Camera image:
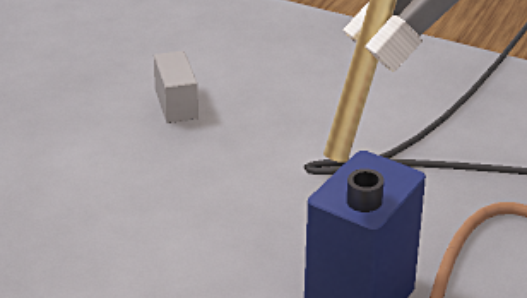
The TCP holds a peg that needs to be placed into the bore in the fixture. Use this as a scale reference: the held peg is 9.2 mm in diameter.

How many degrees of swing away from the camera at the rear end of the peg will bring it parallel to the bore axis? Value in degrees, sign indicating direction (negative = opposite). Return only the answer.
-17
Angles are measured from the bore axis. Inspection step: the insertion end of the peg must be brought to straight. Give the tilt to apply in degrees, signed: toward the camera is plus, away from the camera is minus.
-17°
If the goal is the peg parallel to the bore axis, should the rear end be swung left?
Yes
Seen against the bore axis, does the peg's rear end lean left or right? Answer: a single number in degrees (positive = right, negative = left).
13
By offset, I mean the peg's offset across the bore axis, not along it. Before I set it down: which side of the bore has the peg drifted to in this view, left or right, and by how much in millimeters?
Left, 11.3 millimeters
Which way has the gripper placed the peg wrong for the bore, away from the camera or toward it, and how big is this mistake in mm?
Toward the camera, 4.1 mm.
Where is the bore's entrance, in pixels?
[365, 179]
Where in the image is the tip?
[335, 156]
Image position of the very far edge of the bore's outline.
[366, 171]
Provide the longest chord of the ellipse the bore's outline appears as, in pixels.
26
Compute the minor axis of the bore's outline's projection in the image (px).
16
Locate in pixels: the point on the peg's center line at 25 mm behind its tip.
[355, 91]
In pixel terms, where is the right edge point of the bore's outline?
[378, 180]
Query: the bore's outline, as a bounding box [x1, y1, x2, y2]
[352, 171, 378, 187]
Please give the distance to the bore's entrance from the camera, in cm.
39.0 cm
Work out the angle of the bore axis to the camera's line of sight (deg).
53
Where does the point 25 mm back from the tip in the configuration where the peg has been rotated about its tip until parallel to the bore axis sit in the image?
[338, 97]
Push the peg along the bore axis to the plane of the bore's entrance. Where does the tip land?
[334, 185]
